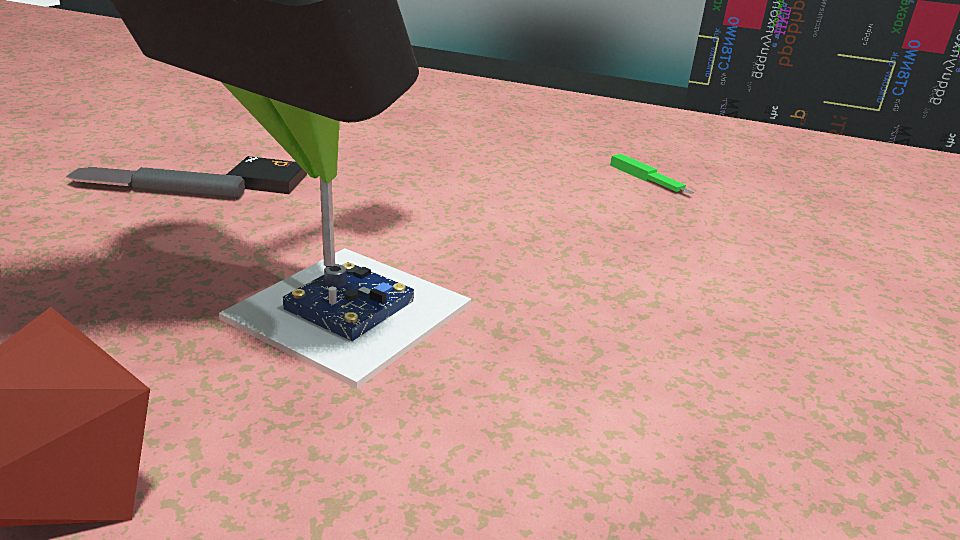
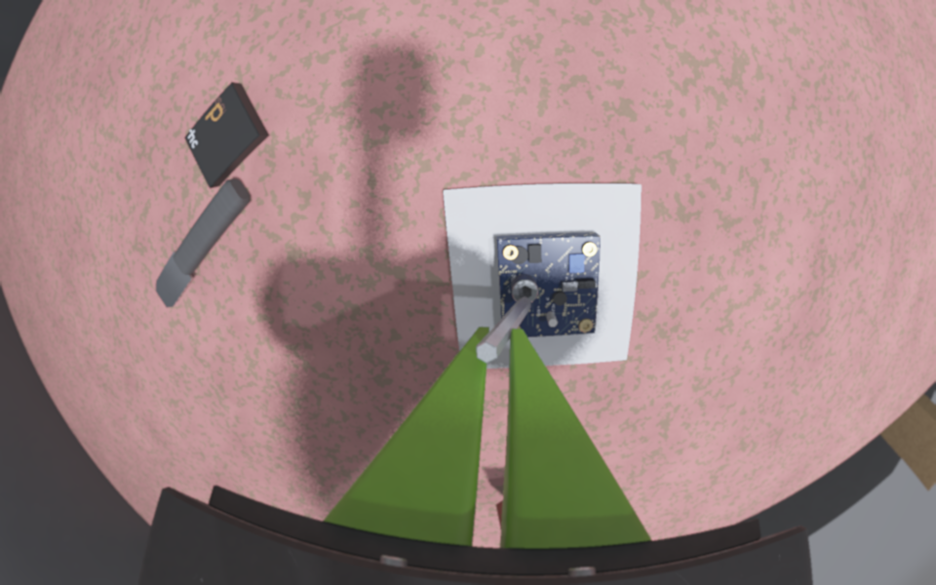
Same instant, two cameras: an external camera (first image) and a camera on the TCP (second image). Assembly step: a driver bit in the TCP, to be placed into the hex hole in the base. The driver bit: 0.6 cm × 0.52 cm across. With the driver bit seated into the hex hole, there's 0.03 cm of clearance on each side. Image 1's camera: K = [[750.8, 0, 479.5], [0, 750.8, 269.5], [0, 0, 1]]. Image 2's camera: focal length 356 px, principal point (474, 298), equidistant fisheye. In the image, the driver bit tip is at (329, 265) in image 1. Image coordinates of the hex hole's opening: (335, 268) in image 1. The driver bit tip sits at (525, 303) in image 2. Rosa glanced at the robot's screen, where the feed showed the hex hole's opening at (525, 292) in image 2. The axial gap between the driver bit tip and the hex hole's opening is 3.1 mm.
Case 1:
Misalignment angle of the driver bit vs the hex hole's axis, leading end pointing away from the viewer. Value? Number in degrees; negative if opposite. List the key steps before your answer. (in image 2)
Leading end at (525, 303)
50 mm back along its center line: (498, 337)
If it were straight, that would be at (538, 370)
The difference has a component of 36.7 px toward the viewer
At about 2.92 px/mm, that's 36.7 / 2.92 = 12.6 mm
Its back end leans asin(12.6 / 50) = 15° that way, so its leading end points away from the viewer
Answer: 15
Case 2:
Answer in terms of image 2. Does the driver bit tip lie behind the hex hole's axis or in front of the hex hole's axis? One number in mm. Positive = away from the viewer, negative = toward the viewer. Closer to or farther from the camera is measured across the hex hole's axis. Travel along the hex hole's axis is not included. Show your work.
Image 2: leading end at (525, 303), hex hole at (525, 292)
Image 1: leading end at (329, 265), hex hole at (335, 268)
Let g be the gap along the axis, d the offset away from image 2's camera, and s the offset to the right in image 2
s ≈ -1.0 mm
In image 2 it looks 4.4 mm out along the axis: 0.38 g + 0.93 d + 0.01 s = 4.4
In image 1 it looks 1.5 mm out along the axis: 0.88 g - 0.41 d - 0.26 s = 1.5
Solving: g = 3.0 mm, d = 3.5 mm
Answer: 3.5
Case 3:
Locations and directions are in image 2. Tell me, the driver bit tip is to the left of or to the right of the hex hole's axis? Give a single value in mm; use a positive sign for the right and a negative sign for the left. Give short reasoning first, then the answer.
Leading end at (525, 303), hex hole at (525, 292)
Gap along the axis ≈ 3.1 mm
Pushed straight in, it lands at (524, 300)
Its miss has a component of 2.4 px to the left
Scale that way ≈ 2.34 px/mm
Offset = 2.4 / 2.34 = 1.0 mm
Answer: -1.0
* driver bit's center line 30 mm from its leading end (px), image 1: (326, 207)
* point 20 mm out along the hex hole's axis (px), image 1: (334, 233)
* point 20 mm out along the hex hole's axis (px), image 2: (529, 312)
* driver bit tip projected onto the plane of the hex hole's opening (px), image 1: (329, 271)
